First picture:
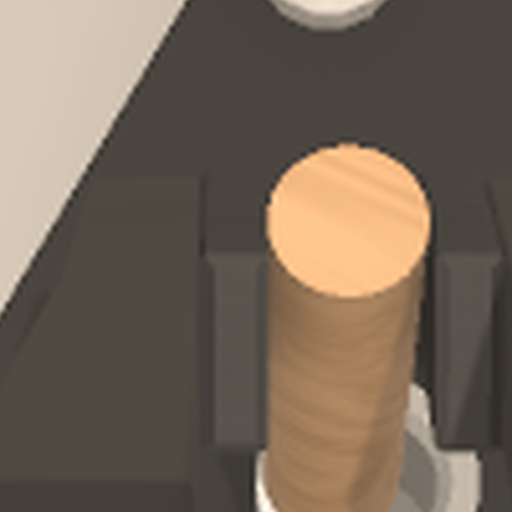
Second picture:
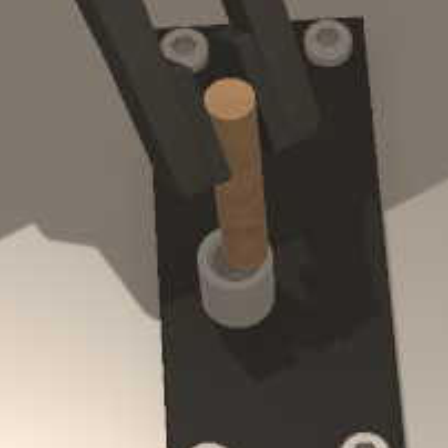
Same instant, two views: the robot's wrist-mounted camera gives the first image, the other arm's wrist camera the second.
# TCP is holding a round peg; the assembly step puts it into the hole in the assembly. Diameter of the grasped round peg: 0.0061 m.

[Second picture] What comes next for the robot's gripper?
Move the round peg 1.5 mm left and 0.6 mm closer to the camera. Then push it straight in.
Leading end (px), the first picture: (331, 474)
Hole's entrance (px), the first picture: (367, 478)
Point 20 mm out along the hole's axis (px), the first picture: (381, 300)
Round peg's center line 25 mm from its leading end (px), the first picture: (345, 266)
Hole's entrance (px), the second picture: (234, 257)
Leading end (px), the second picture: (245, 251)
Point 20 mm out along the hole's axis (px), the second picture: (227, 163)
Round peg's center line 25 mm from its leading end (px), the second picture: (232, 125)
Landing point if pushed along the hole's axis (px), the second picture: (245, 252)
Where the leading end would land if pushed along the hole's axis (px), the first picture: (331, 476)
